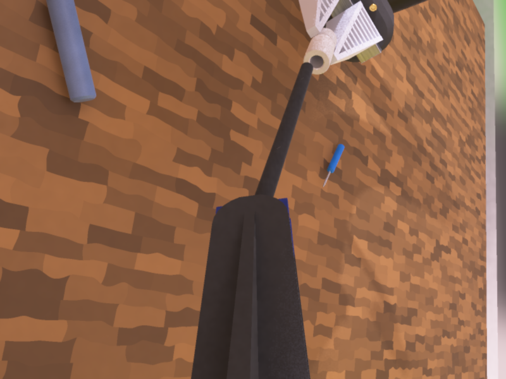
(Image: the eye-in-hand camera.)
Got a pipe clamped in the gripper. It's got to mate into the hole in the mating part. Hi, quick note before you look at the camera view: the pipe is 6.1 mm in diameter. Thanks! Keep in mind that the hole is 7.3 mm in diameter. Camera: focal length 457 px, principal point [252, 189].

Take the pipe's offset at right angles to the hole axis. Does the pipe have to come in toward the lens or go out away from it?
out
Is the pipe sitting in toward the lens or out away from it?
in
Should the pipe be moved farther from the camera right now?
Yes
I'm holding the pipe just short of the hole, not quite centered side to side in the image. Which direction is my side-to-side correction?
Rightward.
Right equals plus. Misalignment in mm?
-3.5 mm
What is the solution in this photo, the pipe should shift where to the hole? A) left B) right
B
